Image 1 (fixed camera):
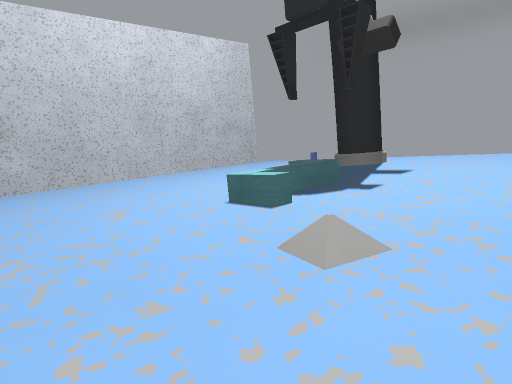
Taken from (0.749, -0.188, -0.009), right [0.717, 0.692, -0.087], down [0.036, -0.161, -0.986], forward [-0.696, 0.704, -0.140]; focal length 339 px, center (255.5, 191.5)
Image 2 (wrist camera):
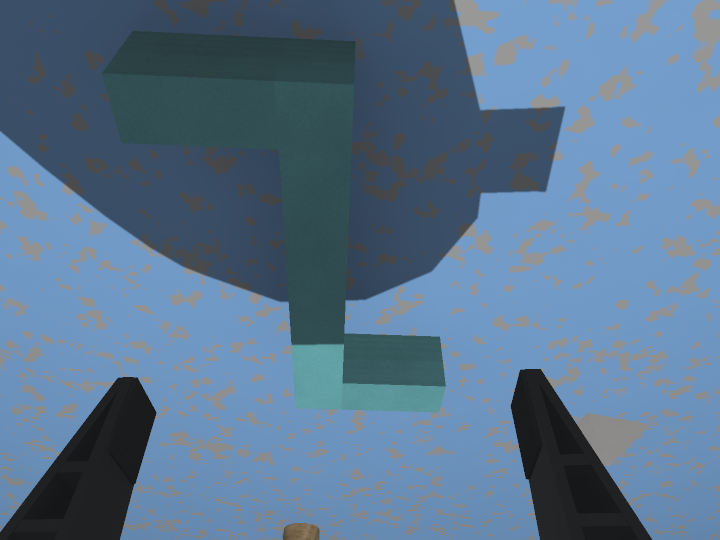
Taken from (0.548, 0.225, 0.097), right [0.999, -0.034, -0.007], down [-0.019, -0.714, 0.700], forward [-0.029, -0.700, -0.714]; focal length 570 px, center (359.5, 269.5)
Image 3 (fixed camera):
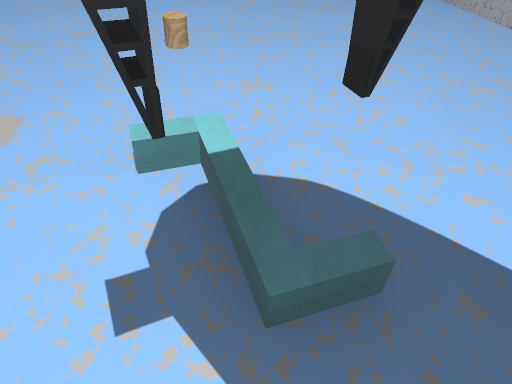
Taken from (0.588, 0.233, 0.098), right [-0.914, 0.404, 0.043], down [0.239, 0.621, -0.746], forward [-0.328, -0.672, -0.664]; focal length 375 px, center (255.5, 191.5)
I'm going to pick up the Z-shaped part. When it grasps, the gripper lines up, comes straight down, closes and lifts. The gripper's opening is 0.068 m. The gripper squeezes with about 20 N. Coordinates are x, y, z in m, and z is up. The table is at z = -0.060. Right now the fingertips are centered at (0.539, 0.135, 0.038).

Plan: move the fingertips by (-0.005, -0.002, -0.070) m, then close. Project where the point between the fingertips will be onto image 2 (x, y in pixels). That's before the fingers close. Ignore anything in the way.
(321, 180)

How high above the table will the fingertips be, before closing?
0.028 m

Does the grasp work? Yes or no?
No

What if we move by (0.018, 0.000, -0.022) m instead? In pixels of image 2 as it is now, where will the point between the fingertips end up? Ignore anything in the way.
(417, 303)

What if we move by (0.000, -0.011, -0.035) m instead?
(338, 292)

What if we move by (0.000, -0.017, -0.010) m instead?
(336, 398)
